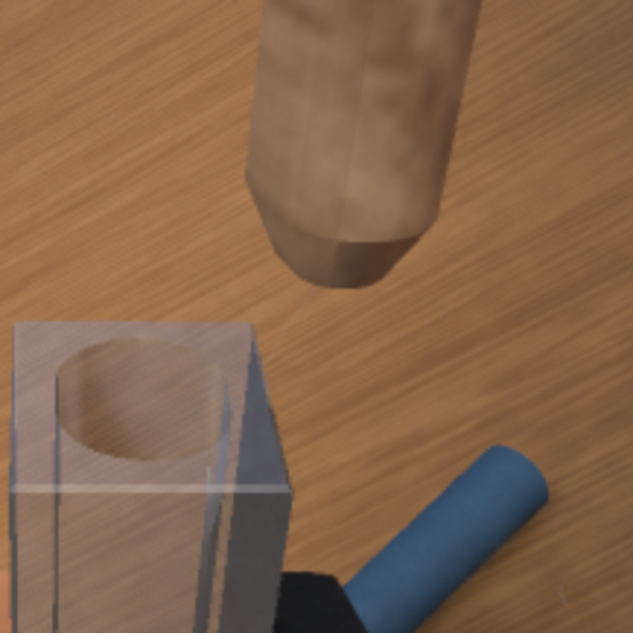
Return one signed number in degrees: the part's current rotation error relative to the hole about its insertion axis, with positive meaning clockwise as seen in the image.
-17

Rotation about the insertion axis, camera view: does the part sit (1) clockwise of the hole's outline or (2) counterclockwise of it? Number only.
2

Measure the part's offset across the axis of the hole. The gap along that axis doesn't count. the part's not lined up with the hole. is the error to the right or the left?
to the right

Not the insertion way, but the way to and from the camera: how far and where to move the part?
1 mm farther from the camera

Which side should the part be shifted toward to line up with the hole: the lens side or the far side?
the far side
